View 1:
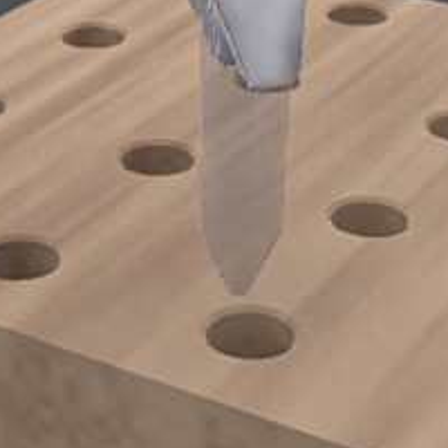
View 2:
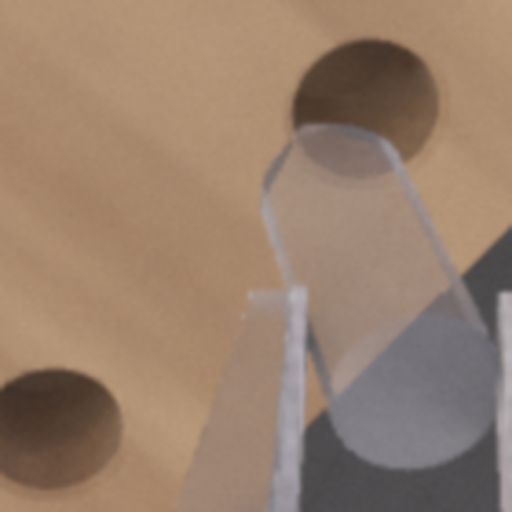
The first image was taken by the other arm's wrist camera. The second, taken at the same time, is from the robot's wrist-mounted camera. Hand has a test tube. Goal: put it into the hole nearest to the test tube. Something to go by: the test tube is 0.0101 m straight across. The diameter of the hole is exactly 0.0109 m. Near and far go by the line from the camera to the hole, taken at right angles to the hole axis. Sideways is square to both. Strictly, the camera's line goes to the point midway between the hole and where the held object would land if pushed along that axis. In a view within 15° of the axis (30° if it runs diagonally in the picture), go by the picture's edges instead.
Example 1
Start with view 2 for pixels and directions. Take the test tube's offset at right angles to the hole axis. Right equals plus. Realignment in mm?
4 mm
